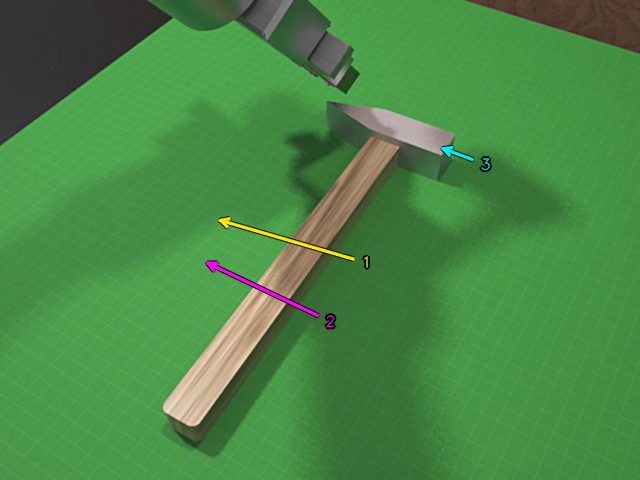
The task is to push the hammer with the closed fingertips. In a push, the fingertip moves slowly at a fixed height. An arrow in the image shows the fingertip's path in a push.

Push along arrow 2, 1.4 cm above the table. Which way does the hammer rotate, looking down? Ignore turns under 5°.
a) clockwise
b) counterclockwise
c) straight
a
